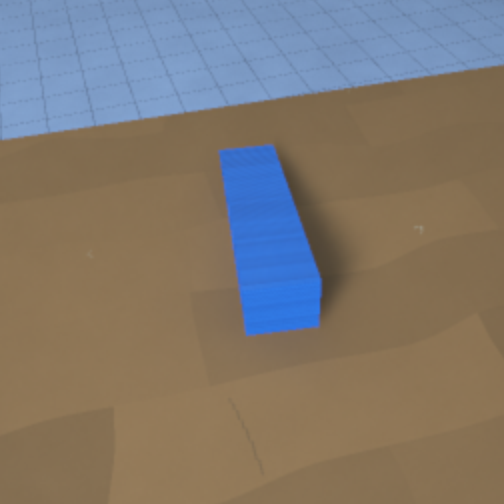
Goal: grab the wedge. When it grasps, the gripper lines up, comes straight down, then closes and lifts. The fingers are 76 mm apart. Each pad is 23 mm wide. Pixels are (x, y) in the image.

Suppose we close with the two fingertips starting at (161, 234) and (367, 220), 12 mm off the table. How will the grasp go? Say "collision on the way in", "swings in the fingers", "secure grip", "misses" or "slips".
secure grip
